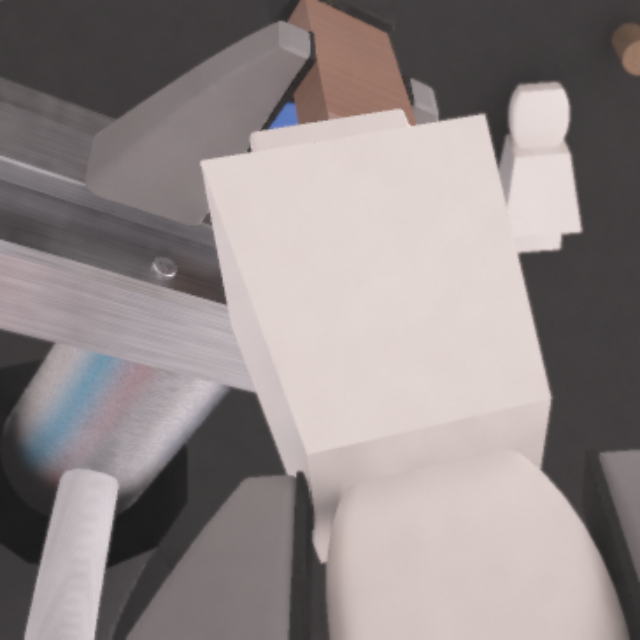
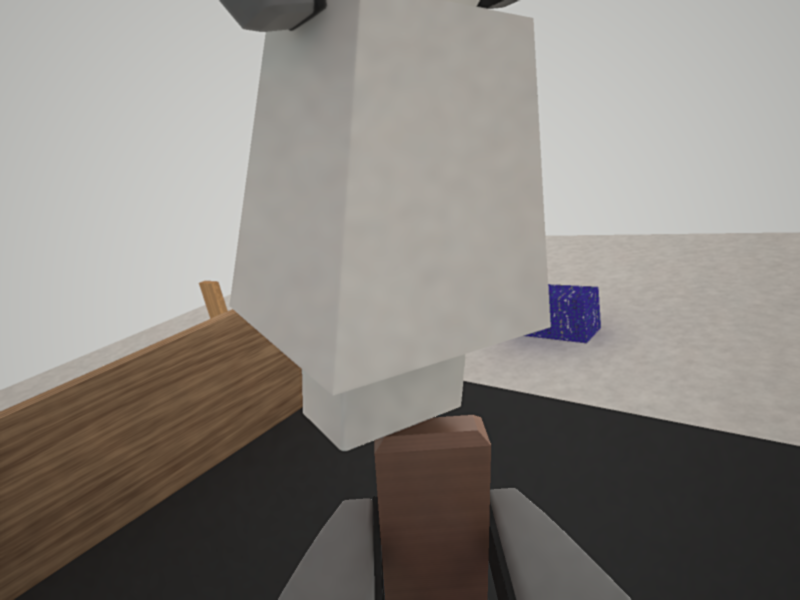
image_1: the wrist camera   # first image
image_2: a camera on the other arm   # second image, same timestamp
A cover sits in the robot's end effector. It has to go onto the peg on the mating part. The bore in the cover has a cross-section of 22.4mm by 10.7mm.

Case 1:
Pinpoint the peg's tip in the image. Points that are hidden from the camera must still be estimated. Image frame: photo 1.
[366, 157]
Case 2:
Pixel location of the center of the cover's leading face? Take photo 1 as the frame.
[329, 152]
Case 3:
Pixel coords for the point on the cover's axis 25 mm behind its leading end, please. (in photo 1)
[361, 255]
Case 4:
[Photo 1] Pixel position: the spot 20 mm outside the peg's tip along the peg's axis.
[384, 231]
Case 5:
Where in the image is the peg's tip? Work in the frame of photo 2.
[430, 425]
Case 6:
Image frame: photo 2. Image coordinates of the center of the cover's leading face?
[383, 409]
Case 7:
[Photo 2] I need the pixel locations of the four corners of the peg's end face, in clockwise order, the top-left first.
[384, 420], [472, 414], [477, 430], [384, 436]
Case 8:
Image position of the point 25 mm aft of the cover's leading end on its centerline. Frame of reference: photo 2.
[389, 278]
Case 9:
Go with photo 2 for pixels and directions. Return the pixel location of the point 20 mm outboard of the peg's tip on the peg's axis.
[427, 325]
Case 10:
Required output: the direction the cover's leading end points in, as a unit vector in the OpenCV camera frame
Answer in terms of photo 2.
[-0.04, 0.93, 0.36]
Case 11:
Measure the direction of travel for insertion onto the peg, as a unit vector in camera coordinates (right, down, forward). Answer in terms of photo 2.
[0.05, 0.93, 0.37]
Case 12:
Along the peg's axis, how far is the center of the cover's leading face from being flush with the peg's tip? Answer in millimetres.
3.8 mm
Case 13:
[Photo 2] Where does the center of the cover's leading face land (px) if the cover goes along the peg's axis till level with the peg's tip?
[384, 427]
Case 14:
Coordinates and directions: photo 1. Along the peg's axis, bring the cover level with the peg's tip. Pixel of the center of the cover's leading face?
[327, 139]
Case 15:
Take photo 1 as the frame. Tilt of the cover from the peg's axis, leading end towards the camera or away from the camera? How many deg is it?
3° towards
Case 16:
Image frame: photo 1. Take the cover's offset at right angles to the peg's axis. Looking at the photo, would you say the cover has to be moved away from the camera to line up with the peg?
Yes
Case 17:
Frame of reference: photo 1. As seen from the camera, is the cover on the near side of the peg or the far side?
near
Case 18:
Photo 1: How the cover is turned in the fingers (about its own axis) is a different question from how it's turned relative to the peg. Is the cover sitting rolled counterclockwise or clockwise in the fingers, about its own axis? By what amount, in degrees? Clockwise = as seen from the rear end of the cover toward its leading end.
0°
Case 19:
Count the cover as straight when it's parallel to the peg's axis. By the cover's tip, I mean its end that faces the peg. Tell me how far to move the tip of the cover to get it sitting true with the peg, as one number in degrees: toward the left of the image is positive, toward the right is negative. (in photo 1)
-4°
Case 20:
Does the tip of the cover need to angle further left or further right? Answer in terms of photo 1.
Further right
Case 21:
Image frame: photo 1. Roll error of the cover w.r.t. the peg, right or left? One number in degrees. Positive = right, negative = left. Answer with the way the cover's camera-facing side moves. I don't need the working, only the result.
-33
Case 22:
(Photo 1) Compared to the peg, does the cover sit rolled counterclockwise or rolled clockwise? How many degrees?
33° counterclockwise
